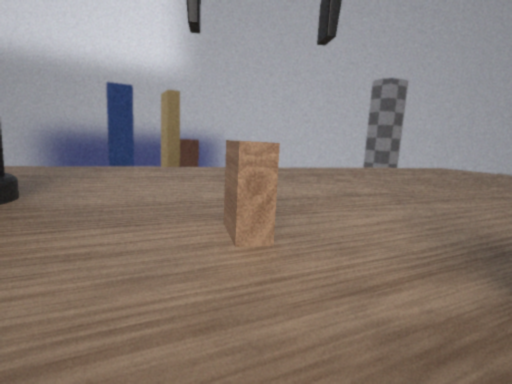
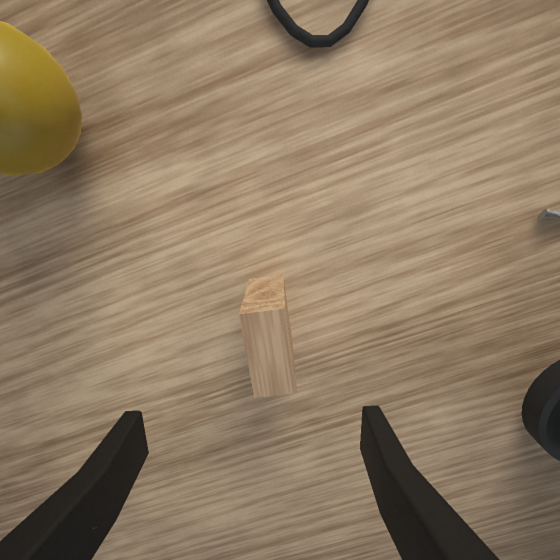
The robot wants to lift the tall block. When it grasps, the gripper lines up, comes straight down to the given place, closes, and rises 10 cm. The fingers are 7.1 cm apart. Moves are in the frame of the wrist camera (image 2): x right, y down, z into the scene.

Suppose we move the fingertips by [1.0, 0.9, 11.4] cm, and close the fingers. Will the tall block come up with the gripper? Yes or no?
No

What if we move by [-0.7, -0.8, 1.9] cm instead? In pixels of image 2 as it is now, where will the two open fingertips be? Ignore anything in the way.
[148, 390] and [331, 386]

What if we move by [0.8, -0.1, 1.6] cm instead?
[185, 410] and [372, 406]

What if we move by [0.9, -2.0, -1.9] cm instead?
[150, 392] and [412, 386]

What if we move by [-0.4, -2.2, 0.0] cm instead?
[134, 366] and [349, 361]
